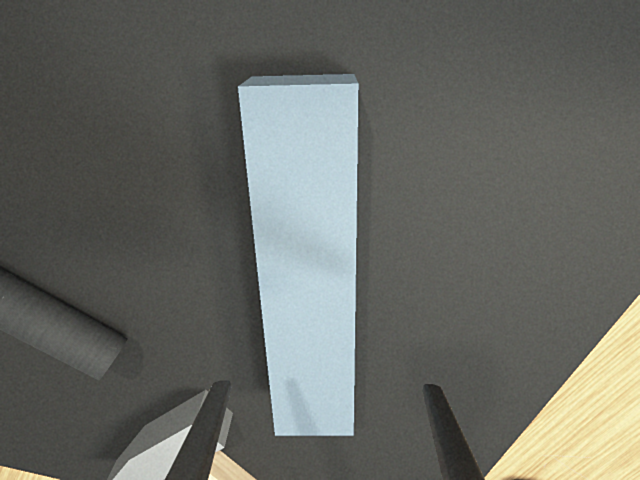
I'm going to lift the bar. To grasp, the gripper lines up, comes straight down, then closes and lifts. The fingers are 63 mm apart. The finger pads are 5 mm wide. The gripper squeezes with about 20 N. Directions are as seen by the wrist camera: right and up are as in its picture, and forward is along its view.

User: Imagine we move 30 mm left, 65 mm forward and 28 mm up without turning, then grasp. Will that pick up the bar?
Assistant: No.

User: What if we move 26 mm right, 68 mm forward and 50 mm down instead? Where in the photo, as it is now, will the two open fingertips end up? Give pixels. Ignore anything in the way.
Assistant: (313, 440) and (443, 443)

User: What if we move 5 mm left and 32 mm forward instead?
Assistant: (235, 358) and (392, 361)
